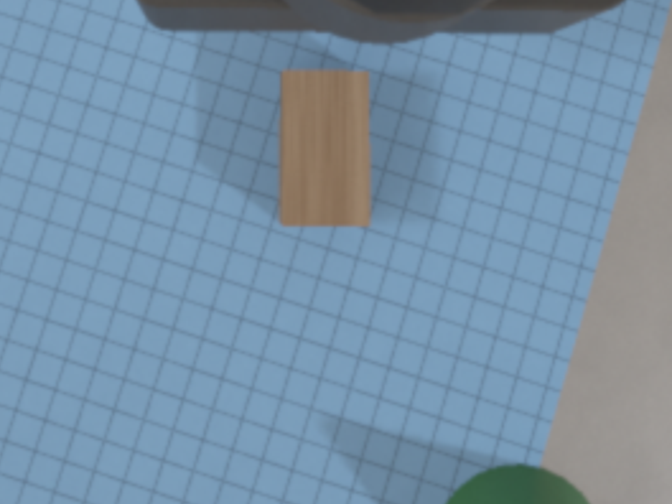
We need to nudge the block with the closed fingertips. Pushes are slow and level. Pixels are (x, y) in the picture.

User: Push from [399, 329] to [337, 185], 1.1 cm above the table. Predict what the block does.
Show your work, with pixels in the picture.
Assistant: In the picture, it goes mostly up.
The center of mass is at [323, 148].
The push's line passes through the center of mass.
Pushing up, through the center of mass, slides it with almost no turn.
Answer: It slides along with almost no turn.
